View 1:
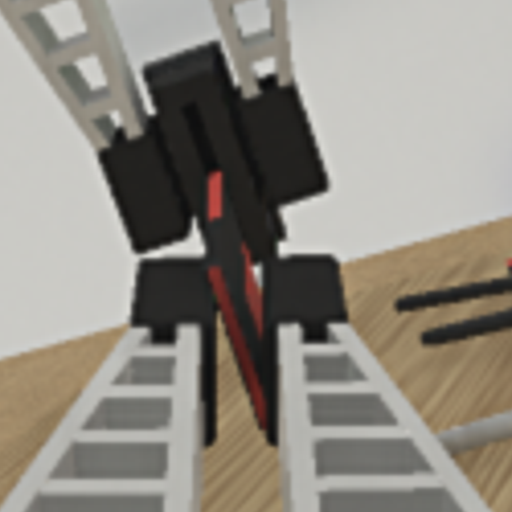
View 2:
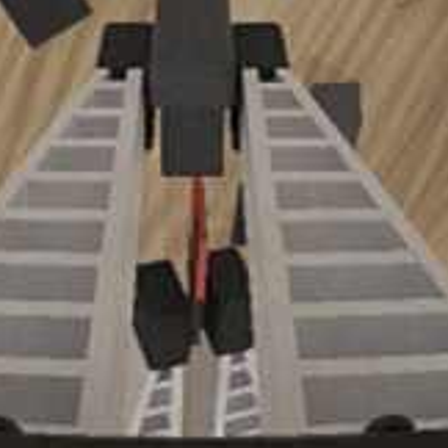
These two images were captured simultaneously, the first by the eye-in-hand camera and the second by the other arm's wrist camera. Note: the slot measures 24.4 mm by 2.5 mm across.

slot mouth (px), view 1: (214, 175)
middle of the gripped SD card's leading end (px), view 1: (238, 247)
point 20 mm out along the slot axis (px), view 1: (212, 205)
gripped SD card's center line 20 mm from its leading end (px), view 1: (239, 308)
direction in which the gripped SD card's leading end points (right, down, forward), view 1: [0.00, -0.43, 0.90]
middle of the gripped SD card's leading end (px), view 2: (199, 202)
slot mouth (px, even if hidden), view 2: (192, 131)
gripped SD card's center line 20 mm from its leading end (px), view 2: (195, 269)
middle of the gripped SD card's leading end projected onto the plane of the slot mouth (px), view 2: (200, 113)
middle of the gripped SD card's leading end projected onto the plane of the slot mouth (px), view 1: (238, 212)

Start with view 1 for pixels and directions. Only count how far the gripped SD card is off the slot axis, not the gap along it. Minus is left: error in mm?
3.8 mm

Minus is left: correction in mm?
-3.8 mm

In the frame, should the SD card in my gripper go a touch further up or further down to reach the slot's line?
up

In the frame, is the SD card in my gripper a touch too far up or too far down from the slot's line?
down

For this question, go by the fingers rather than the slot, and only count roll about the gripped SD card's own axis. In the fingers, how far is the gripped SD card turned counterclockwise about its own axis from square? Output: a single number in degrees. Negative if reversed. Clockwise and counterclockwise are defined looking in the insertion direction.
16

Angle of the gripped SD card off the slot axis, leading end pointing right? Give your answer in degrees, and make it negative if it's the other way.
0

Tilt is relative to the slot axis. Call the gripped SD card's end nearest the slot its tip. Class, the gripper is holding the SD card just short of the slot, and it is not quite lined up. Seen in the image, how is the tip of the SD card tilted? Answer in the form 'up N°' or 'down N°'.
up 8°

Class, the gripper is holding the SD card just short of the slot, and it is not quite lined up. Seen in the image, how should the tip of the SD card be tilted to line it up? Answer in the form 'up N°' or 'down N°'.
down 8°

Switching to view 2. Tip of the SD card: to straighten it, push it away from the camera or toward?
Away

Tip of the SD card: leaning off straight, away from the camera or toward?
Toward
